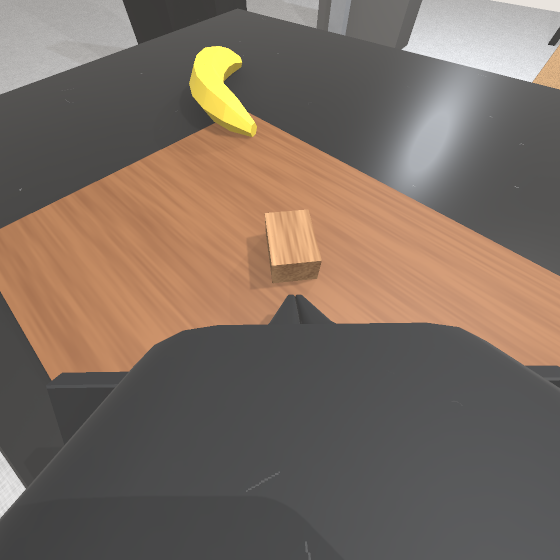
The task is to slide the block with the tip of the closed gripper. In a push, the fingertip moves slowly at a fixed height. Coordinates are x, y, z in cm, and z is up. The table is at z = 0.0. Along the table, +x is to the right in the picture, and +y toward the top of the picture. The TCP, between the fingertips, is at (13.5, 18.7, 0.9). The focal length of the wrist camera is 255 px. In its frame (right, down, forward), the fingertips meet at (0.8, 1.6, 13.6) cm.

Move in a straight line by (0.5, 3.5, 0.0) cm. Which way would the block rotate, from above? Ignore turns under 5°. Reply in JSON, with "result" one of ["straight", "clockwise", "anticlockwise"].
{"result": "anticlockwise"}
